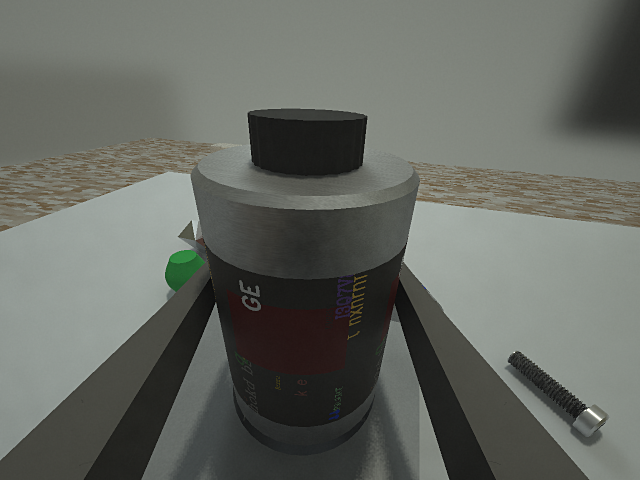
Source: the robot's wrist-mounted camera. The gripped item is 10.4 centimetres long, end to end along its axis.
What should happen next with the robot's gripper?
It's lined up and straight, so slide it straight in.
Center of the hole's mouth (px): [305, 374]
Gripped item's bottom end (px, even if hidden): [306, 369]
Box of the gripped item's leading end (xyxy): [239, 321, 371, 441]
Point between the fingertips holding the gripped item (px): [308, 252]
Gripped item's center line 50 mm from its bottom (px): [307, 279]
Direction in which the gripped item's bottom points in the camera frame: [-0.03, 0.87, 0.49]
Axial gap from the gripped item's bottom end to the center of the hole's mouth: 4.0 mm
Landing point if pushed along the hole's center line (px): [306, 374]
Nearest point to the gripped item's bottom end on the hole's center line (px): [305, 368]
